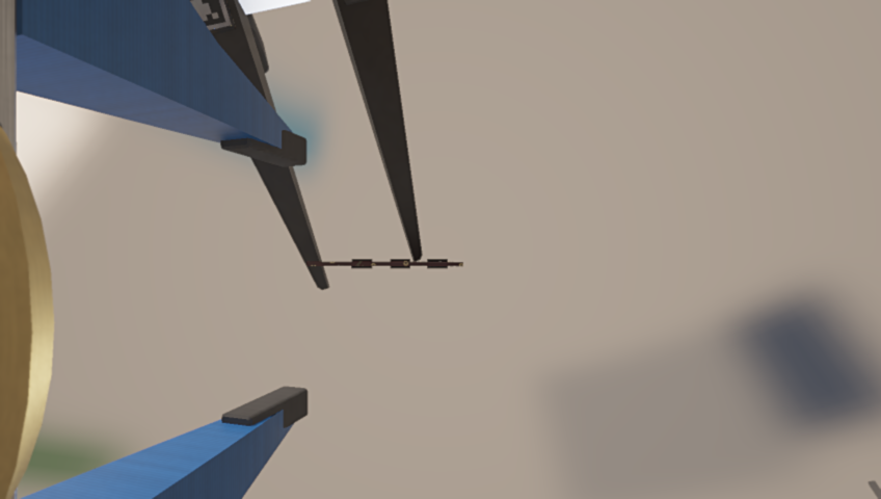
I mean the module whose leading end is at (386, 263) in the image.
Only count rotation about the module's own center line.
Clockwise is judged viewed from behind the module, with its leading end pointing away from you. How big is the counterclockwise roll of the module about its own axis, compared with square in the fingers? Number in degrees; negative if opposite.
17
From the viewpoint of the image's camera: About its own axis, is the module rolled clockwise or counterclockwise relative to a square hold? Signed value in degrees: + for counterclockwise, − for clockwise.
-17
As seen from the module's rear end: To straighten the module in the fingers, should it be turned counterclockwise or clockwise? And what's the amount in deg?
Clockwise, 17°
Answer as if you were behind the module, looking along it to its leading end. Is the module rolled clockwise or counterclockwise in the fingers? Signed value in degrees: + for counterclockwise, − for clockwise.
17
